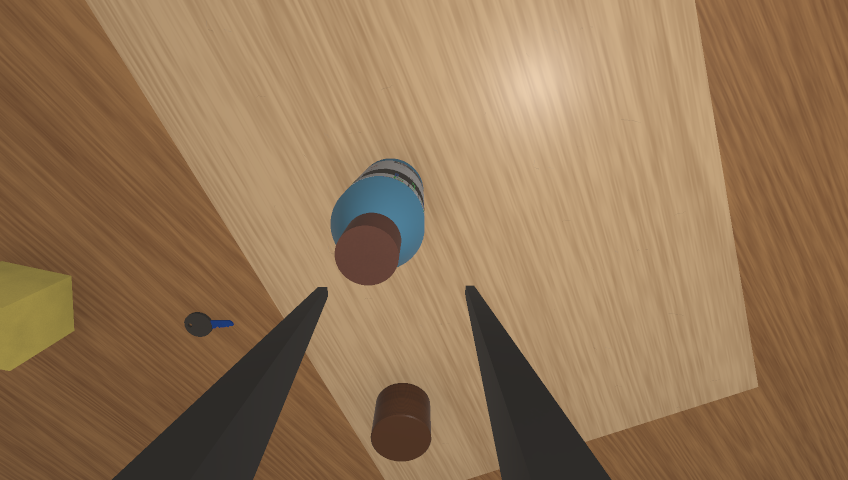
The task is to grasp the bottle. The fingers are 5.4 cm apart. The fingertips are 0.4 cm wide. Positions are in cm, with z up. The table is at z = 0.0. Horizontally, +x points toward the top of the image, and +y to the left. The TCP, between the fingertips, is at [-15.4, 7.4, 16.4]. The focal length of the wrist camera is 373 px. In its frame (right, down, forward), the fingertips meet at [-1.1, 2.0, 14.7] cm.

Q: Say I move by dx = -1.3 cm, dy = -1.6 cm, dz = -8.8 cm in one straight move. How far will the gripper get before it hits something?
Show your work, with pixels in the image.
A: Path of the gripper's tip: [396, 290] to [431, 245]
Height above the table: 16.4 cm to 7.5 cm
After 2.1 cm, a finger hits the bottle at [345, 276].
Answer: About 2.1 cm

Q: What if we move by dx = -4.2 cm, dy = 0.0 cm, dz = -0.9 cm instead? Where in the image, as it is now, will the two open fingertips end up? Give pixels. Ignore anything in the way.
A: [340, 364] and [459, 363]

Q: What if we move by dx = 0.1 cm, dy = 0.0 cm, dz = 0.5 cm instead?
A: [324, 294] and [466, 293]
